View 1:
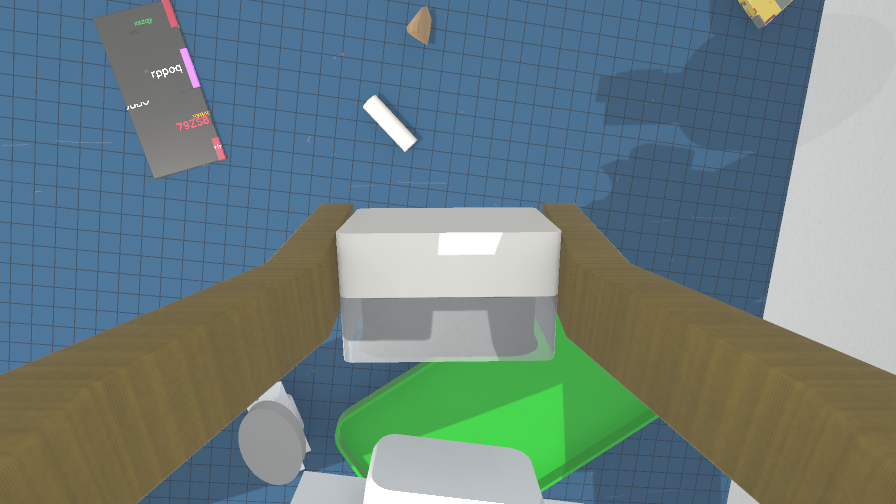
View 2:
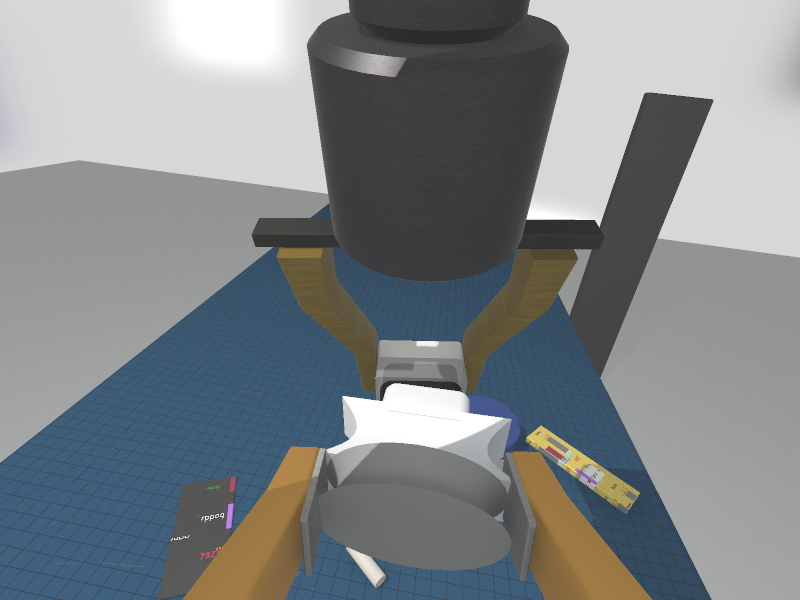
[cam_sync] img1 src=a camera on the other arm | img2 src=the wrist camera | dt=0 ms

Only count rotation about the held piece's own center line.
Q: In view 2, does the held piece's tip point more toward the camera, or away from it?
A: away
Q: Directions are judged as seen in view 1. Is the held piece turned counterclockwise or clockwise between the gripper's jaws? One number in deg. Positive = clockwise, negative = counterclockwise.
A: 0
